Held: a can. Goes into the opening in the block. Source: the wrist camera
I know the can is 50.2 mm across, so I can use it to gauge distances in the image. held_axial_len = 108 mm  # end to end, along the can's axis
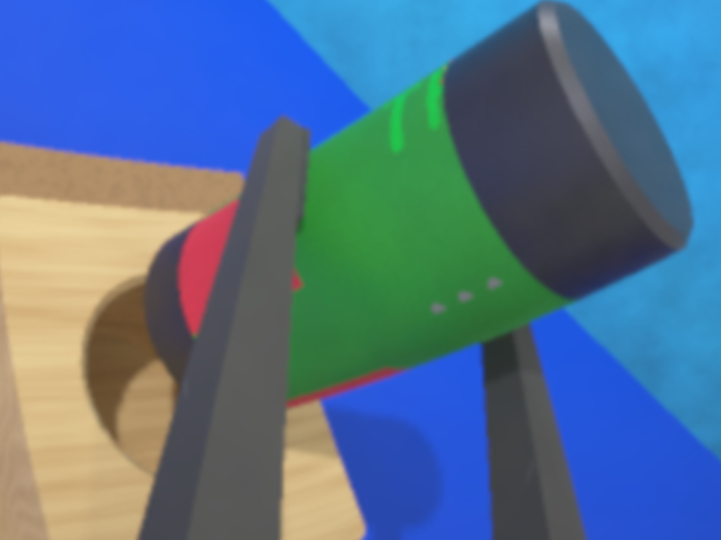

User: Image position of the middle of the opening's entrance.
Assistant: (189, 377)

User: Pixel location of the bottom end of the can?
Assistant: (225, 322)

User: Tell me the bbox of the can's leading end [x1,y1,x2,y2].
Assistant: [146, 236, 294, 412]

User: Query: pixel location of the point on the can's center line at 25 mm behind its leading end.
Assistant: (294, 291)

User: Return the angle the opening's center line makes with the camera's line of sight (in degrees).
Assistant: 34°

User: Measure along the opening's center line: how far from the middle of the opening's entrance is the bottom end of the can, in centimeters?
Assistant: 1.26 cm

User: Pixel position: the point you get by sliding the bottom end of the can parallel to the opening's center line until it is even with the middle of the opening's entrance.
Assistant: (199, 337)

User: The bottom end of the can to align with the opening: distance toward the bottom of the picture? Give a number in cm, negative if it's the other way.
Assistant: 0.76

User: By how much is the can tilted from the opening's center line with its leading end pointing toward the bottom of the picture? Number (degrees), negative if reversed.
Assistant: -5

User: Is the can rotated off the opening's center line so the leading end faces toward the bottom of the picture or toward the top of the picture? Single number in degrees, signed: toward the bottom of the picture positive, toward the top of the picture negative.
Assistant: -5

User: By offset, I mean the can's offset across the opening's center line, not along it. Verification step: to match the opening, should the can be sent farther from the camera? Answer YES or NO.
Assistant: NO

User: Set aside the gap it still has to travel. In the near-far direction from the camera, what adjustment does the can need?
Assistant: Move it nearer the camera.

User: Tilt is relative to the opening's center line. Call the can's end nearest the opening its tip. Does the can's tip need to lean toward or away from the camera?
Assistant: It needs to lean away from the camera.

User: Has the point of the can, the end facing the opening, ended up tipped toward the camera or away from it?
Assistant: Toward the camera

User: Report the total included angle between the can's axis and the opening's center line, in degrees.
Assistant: 6°

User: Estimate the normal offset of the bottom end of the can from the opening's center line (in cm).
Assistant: 1.20 cm
